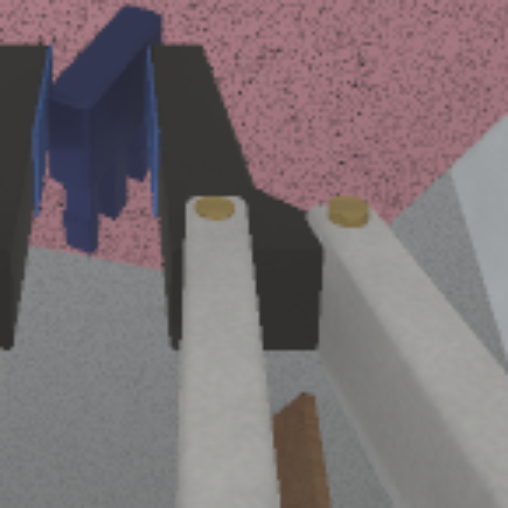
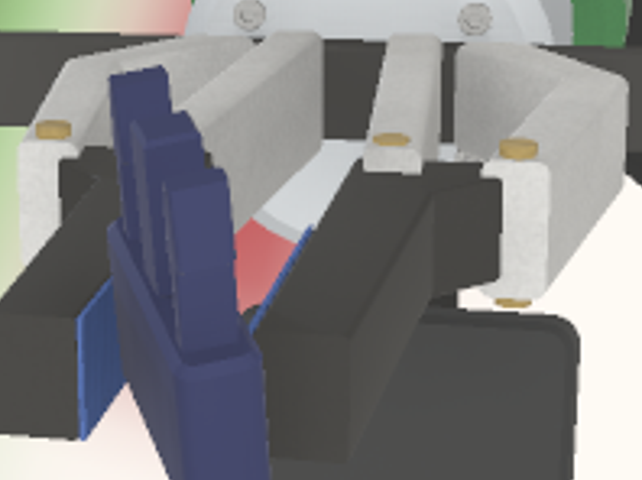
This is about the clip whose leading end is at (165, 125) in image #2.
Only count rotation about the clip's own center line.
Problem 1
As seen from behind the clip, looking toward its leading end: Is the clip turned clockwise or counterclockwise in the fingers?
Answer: Clockwise
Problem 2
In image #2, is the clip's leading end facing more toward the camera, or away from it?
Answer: Toward
